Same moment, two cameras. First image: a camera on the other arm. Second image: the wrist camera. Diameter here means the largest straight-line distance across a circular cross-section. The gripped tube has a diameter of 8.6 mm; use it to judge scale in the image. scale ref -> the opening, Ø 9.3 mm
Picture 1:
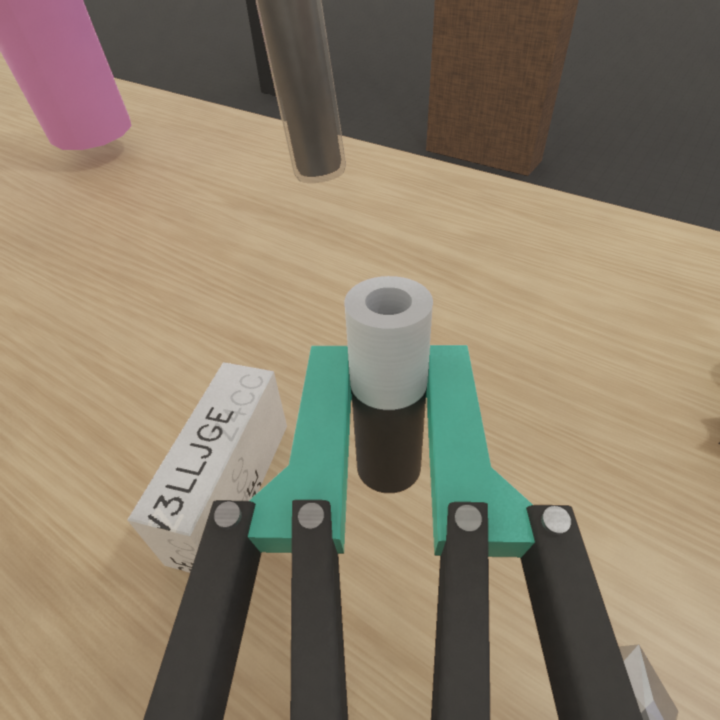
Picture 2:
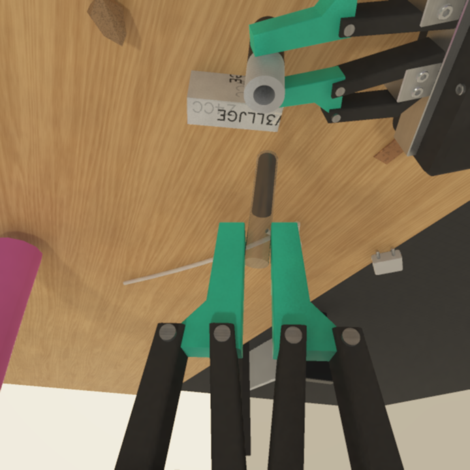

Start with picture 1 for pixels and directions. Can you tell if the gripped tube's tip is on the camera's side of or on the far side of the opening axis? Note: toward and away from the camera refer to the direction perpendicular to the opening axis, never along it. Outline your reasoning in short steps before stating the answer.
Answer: Picture 1: tip at [320, 174], opening at [388, 300]
Picture 2: tip at [267, 156], opening at [264, 95]
Let g be the gap along the axis, d the offset away from picture 1's camera, and s the offset to the right in picture 1
s ≈ -10.9 mm
In picture 1 it looks 20.3 mm out along the axis: 0.81 g + 0.59 d + 0.04 s = 20.3
In picture 2 it looks 2.7 mm across the axis (right is positive): -0.99 d - 0.16 s = 2.7
Solving: g = 26.3 mm, d = -1.0 mm
=> camera's side
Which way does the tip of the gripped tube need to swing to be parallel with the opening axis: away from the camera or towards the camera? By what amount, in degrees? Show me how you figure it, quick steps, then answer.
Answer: If it were straight, the gripped tube would be seen about 68° from end-on
It's seen about 72° from end-on
Its back end leans 72 - 68 = 4° away from the camera, so its tip points towards the camera
=> 4° away
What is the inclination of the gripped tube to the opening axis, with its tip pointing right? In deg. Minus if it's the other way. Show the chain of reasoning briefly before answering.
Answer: Tip at [320, 174]
20 mm back along its center line: [293, 28]
If it were straight, that would be at [307, 28]
The difference has a component of 14.1 px left
At about 7.36 px/mm, that's 14.1 / 7.36 = 1.9 mm
Its back end leans asin(1.9 / 20) = 5° that way, so its tip points right
=> +5
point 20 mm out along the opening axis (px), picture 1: [388, 205]
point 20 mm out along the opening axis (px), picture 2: [262, 124]
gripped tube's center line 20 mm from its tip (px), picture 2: [263, 197]
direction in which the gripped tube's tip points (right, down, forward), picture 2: [0.13, -0.87, 0.48]
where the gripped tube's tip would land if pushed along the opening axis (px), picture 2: [268, 117]
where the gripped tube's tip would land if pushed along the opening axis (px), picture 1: [333, 306]
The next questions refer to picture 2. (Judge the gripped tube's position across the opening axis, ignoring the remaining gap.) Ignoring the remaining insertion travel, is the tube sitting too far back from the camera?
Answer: Yes.
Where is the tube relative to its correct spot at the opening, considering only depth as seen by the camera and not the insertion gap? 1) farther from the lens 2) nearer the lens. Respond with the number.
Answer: 1
